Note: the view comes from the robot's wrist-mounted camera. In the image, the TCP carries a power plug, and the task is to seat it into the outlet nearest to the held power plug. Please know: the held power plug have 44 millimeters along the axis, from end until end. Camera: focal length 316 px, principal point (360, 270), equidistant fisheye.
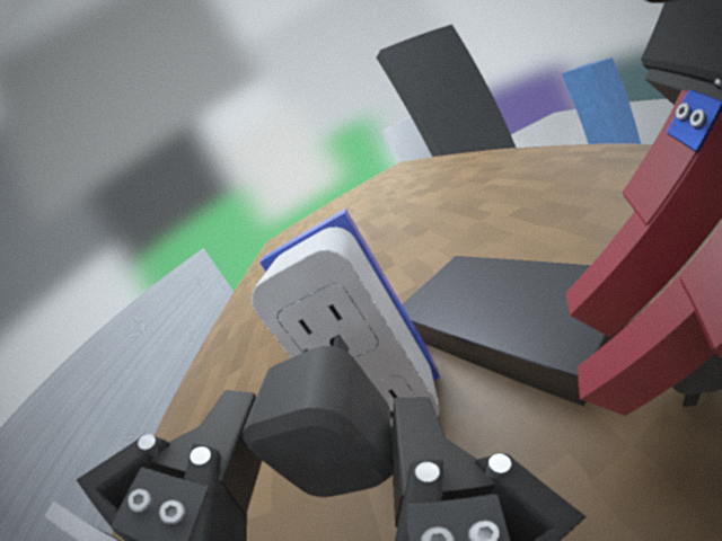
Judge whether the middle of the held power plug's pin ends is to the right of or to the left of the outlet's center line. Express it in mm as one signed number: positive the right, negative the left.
3.9
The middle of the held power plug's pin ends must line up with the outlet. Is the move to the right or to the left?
Left
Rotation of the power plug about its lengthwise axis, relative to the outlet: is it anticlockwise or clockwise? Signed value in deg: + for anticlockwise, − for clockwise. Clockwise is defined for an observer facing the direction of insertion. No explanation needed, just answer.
0
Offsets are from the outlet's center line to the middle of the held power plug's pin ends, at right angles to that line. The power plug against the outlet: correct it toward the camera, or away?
toward the camera
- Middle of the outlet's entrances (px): (327, 330)
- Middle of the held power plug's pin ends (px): (334, 358)
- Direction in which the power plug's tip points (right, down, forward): [0.02, -0.38, 0.92]
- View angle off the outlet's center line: 34 degrees
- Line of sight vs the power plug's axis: 39 degrees
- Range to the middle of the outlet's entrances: 11.4 cm
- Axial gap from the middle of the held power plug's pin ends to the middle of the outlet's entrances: 9.2 mm
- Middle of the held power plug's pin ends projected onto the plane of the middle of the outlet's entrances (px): (336, 343)
